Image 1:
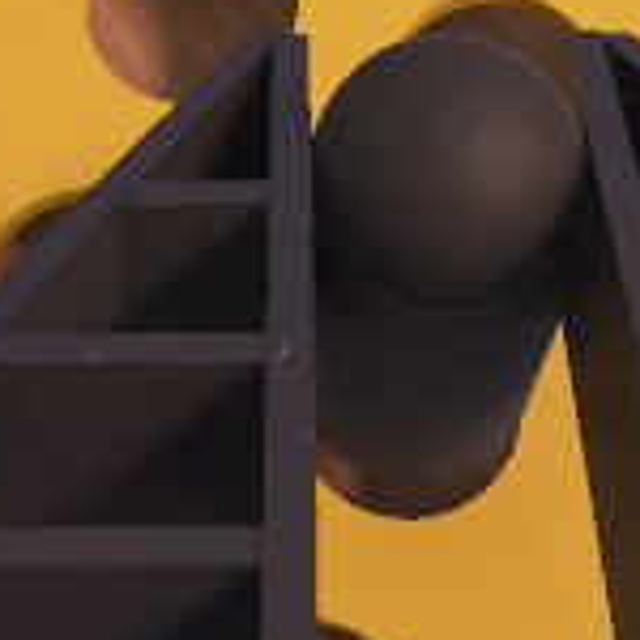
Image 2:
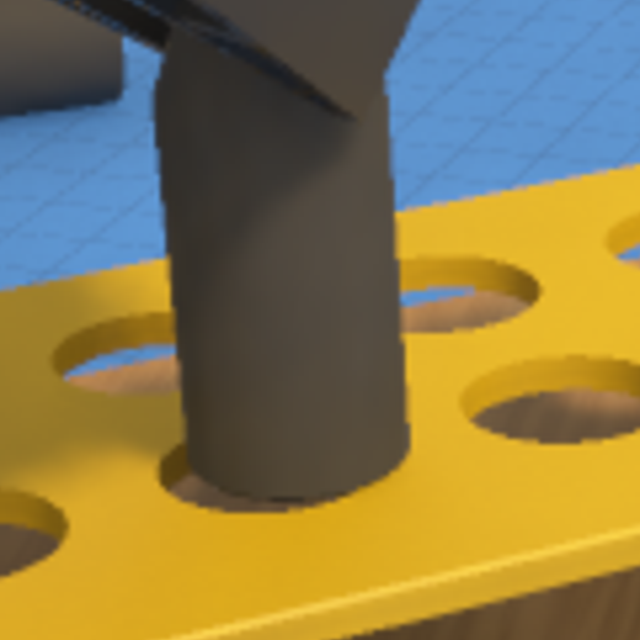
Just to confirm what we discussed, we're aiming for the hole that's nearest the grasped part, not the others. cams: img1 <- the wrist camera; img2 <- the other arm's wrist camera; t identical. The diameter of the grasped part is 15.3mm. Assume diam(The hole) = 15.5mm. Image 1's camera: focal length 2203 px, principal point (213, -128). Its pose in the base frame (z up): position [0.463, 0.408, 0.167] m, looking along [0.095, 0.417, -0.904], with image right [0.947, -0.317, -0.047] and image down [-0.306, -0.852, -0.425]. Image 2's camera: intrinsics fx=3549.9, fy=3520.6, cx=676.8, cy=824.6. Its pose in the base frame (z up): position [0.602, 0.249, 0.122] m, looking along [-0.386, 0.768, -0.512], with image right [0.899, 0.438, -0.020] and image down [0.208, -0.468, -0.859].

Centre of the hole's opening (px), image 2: (270, 465)
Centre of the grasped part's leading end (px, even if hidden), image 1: (415, 369)
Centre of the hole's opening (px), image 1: (405, 399)
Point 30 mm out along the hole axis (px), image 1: (422, 284)
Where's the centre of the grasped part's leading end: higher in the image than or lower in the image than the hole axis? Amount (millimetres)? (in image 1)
2 mm higher
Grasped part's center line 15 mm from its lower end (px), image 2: (282, 252)
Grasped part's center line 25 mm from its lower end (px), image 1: (431, 271)
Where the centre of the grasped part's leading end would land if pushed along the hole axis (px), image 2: (299, 459)
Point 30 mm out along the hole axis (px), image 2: (233, 42)
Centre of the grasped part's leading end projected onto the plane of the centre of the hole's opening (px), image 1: (415, 369)
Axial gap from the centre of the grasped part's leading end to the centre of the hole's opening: 0 mm
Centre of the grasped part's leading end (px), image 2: (299, 457)
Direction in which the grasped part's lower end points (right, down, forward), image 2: [0.02, 0.86, 0.51]
